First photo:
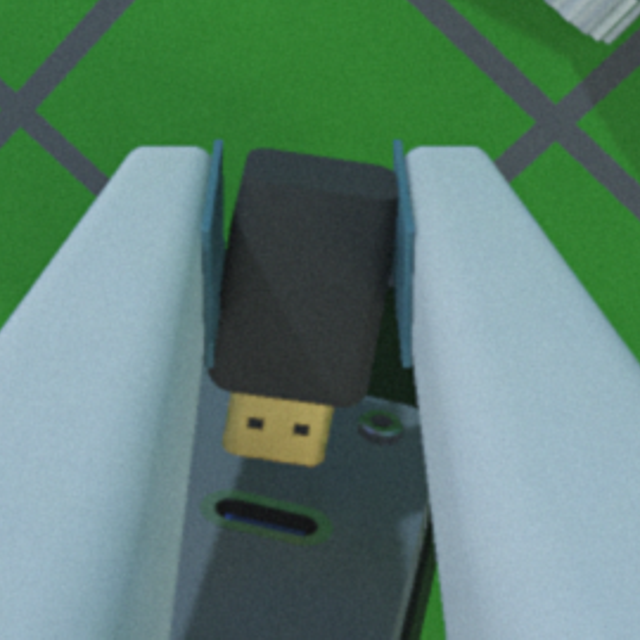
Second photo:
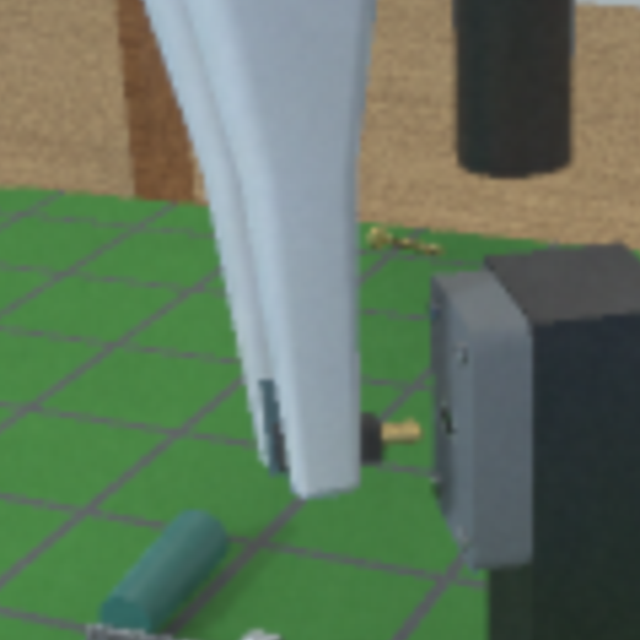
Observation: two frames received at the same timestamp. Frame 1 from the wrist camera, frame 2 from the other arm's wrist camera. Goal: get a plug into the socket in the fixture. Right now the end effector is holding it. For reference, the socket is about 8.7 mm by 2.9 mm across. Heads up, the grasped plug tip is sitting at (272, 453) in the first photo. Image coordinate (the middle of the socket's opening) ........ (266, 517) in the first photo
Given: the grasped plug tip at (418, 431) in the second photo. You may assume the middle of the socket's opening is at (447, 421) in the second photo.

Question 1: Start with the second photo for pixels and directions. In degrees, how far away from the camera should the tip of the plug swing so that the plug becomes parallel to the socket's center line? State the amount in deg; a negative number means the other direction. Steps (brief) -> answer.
If it were straight, the plug would be seen about 79° from end-on
It's seen about 82° from end-on
Its tail end leans 82 - 79 = 3° farther from the camera, so its tip points closer to the camera
Answer: 3
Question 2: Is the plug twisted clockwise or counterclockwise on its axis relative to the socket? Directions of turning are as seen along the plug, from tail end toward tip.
counterclockwise
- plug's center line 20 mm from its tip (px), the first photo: (312, 231)
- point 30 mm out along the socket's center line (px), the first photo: (311, 181)
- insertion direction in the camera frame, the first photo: [-0.12, 0.93, 0.34]
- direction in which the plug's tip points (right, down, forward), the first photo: [-0.16, 0.93, 0.33]
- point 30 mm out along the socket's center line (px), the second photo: (277, 441)
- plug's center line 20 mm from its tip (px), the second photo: (304, 444)
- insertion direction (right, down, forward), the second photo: [0.98, -0.12, 0.13]
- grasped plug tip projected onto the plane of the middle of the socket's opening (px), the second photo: (448, 427)
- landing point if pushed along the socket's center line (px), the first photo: (265, 508)
